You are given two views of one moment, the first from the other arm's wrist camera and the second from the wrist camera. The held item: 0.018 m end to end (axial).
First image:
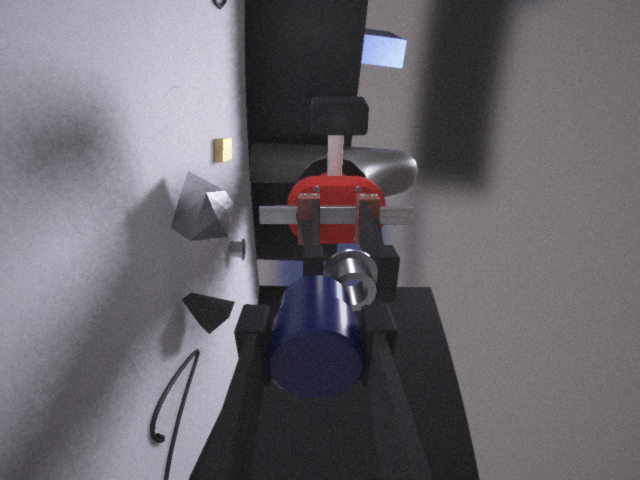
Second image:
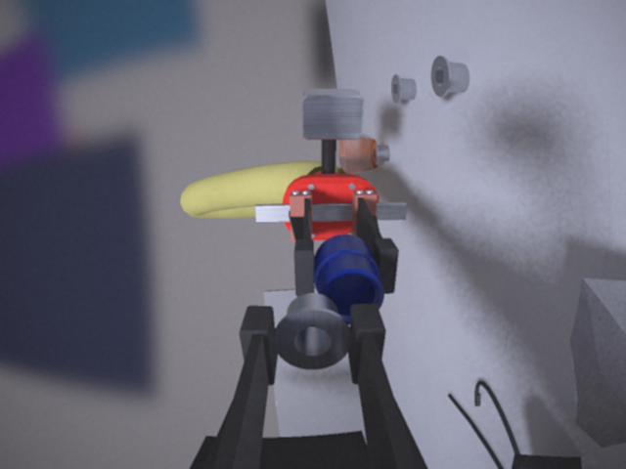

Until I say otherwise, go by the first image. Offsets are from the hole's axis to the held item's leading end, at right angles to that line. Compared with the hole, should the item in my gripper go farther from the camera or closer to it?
It should go closer to the camera.
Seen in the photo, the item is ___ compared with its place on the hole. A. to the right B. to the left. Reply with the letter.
A
